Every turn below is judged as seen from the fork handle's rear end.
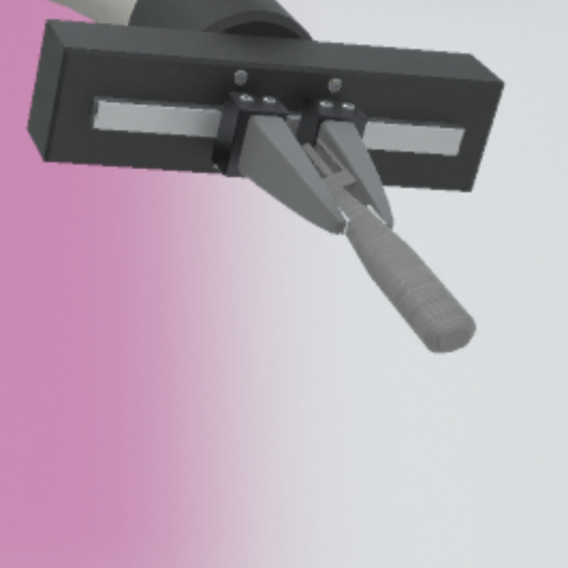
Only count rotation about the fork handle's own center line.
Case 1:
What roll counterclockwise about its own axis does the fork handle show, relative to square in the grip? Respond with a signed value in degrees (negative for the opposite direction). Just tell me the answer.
-29
